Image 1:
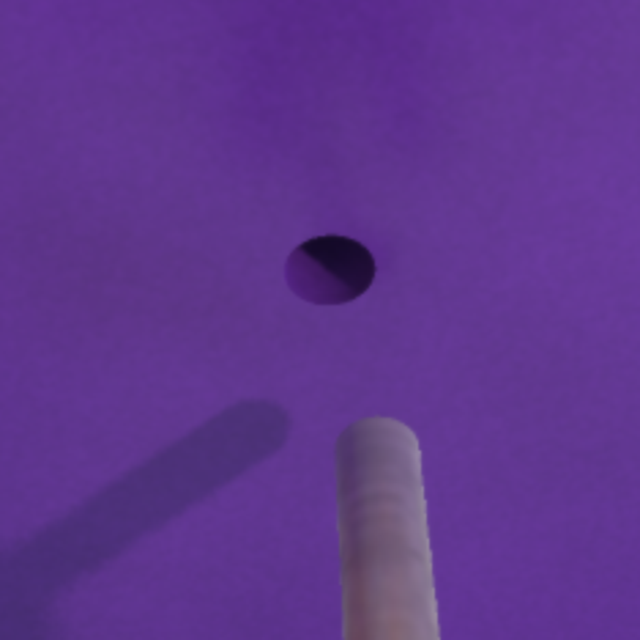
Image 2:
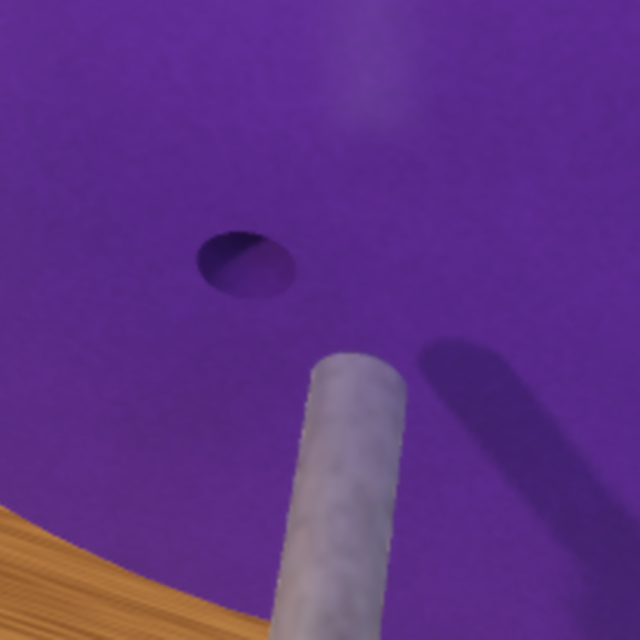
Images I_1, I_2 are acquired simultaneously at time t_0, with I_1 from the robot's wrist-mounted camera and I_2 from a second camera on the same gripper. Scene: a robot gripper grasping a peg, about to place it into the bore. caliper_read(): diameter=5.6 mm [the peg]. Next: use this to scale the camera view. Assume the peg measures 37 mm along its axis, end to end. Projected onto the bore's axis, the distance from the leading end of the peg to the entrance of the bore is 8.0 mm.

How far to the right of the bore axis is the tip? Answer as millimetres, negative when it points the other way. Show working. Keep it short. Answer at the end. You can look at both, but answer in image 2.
Tip at (360, 375), bore at (246, 266)
Gap along the axis ≈ 8.0 mm
Pushed straight in, it lands at (367, 262)
Its miss has a component of 120.3 px to the right
Scale that way ≈ 16.1 px/mm
Offset = 120.3 / 16.1 = 7.5 mm
Final answer: +7.5
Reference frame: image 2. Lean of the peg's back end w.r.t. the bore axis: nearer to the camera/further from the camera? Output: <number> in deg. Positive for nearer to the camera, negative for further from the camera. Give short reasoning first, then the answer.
If it were straight, the peg would be seen about 54° from end-on
It's seen about 55° from end-on
Its back end leans 55 - 54 = 1° further from the camera, so its tip points nearer to the camera
Final answer: -1
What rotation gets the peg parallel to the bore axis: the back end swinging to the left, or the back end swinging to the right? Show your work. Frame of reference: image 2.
Tip at (360, 375)
10 mm back along its center line: (337, 538)
If it were straight, that would be at (350, 538)
The difference has a component of 12.2 px to the left
At about 18.73 px/mm, that's 12.2 / 18.73 = 0.7 mm
Its back end leans asin(0.7 / 10) = 4° that way, so its tip points to the right
Final answer: right
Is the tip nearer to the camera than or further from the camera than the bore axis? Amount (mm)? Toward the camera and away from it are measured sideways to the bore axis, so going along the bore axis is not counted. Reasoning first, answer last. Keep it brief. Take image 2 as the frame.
Image 2: tip at (360, 375), bore at (246, 266)
Image 1: tip at (376, 442), bore at (329, 270)
Let g be the gap along the axis, d the offset away from image 2's camera, and s the offset to the right in image 2
s ≈ 7.5 mm
In image 2 it looks 4.9 mm out along the axis: 0.79 g + 0.62 d - 0.02 s = 4.9
In image 1 it looks 2.1 mm across the axis (right is positive): -1.0 d + 0.02 s = 2.1
Solving: g = 7.9 mm, d = -2.0 mm
Final answer: 2.0 mm nearer
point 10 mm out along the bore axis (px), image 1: (339, 387)
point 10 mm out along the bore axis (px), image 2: (228, 407)
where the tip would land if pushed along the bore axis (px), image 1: (366, 348)
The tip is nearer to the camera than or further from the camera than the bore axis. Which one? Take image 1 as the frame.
further
